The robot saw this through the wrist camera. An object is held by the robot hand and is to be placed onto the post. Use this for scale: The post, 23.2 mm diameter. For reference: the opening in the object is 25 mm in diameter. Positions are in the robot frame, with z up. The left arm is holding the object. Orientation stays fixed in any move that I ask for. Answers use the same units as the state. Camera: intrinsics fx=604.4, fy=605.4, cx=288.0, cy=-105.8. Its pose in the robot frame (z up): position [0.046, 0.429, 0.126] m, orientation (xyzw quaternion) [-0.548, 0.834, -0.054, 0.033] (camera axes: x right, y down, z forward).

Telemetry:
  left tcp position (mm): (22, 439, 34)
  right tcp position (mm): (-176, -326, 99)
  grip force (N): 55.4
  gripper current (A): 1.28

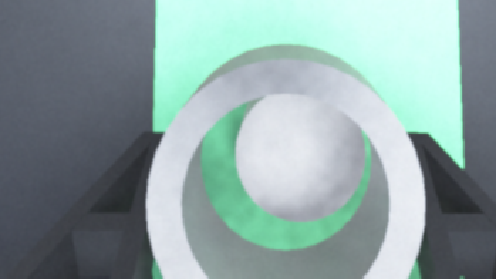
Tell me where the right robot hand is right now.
(-176, -326, 99)
